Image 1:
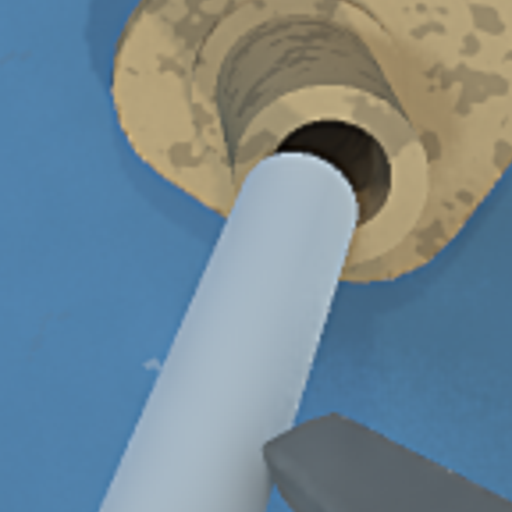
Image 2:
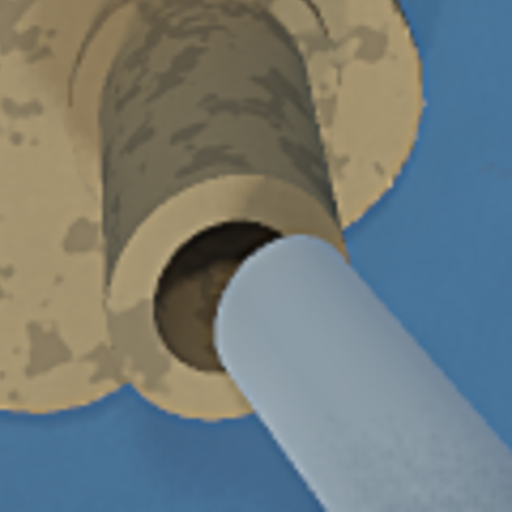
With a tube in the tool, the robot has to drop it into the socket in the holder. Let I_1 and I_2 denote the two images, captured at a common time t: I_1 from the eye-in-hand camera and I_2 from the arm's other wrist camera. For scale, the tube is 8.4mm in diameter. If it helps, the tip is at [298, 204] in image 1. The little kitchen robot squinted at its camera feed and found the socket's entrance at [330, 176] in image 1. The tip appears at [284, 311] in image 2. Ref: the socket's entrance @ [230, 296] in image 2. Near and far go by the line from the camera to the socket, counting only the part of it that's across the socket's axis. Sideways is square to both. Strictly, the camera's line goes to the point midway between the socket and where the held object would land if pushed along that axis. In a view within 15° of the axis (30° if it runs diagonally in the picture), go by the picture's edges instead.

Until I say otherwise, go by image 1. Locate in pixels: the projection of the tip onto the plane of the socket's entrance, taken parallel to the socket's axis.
[295, 194]
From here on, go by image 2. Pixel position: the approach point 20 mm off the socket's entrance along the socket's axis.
[257, 508]
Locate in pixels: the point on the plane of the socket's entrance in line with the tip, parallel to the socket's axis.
[280, 286]
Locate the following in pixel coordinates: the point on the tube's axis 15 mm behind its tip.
[388, 442]
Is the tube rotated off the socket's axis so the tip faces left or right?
left
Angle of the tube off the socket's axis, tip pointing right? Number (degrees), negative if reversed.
-16
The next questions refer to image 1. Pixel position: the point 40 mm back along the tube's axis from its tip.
[188, 496]
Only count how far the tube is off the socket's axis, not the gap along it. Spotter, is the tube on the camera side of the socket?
No
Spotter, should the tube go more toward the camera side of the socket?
Yes
